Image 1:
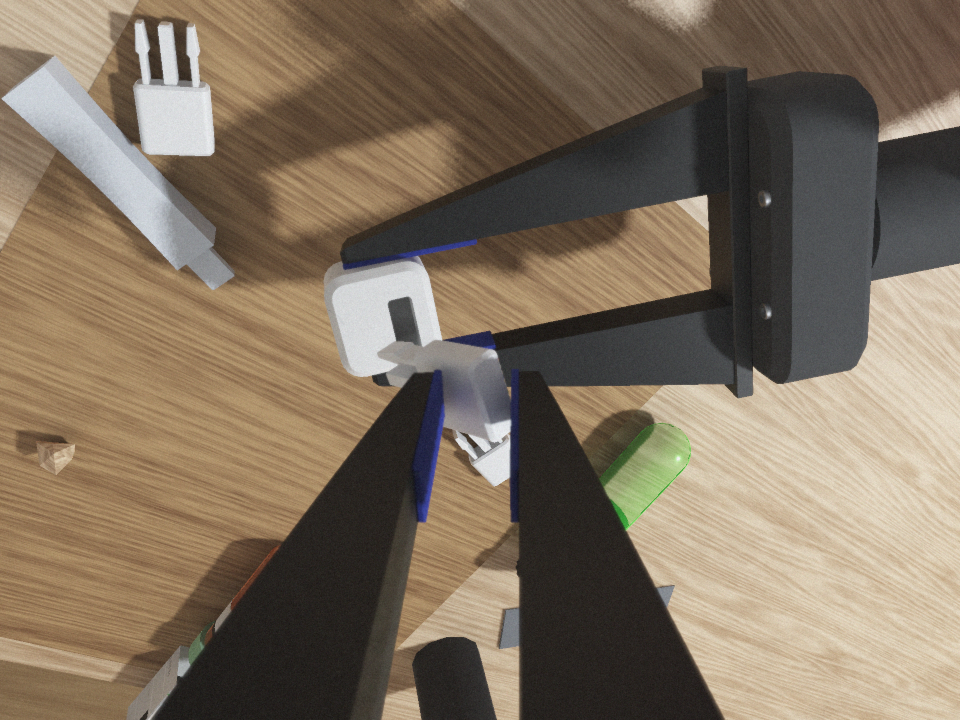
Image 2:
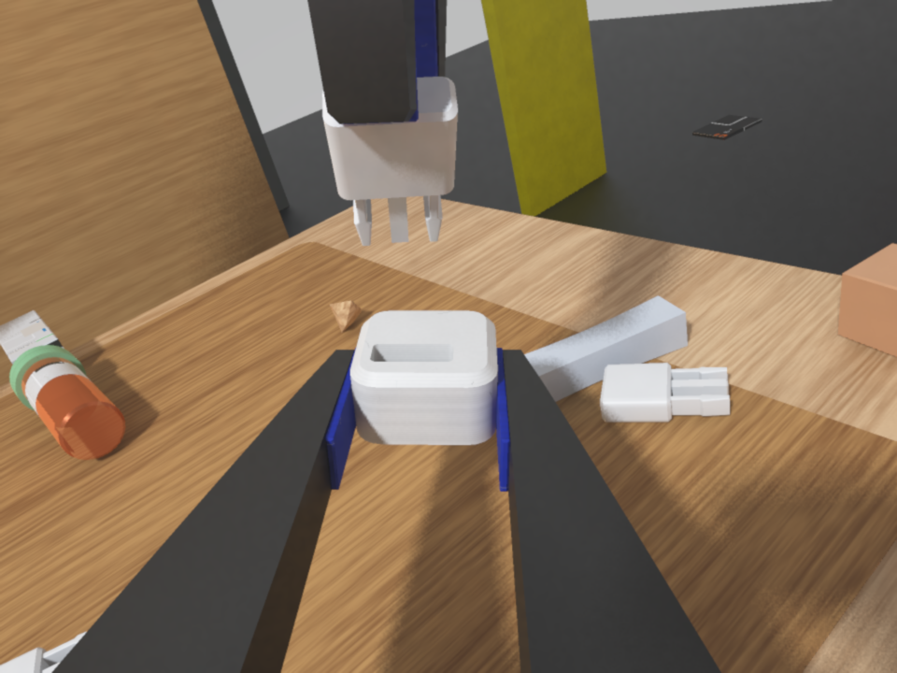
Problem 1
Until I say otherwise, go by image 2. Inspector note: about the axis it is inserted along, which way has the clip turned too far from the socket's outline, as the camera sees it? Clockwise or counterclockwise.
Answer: counterclockwise
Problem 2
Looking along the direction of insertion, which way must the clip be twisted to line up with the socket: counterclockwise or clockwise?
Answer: clockwise
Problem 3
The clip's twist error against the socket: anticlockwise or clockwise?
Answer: The twist error is anticlockwise.
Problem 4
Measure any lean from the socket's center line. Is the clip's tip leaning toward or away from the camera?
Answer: It's leaning away from the camera.
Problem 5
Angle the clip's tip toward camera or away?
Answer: toward
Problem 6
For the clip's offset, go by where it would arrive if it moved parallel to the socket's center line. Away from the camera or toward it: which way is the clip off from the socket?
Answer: away
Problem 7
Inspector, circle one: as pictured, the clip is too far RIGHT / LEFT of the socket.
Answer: Left
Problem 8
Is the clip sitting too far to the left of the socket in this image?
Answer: Yes
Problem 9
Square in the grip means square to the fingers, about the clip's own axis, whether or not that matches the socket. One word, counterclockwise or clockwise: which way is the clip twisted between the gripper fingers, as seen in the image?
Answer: counterclockwise
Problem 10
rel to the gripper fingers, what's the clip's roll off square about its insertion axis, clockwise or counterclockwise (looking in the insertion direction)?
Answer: counterclockwise
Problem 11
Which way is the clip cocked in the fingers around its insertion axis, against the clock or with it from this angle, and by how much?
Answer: Against the clock, 20°
